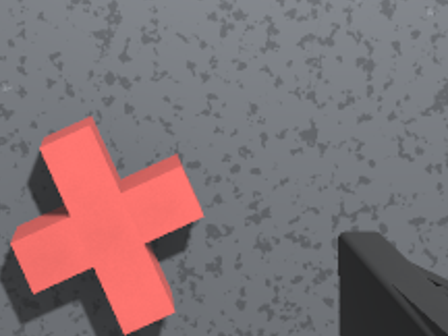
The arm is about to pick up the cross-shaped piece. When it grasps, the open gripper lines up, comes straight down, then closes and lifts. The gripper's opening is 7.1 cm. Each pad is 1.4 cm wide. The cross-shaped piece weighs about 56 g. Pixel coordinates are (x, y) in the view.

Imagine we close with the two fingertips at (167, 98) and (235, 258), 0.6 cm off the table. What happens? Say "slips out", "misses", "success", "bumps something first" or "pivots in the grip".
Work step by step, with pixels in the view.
Way in: clear.
The fingers overlap it by 1.5 cm from their tips.
Width at the pads: 2.1 cm
Once gripped, the pads press on it head-on.
Weight: about 56 g
Center of mass: (107, 221), 3.6 cm horizontally from the middle of where it's gripped
The pads can hold that.
Answer: success
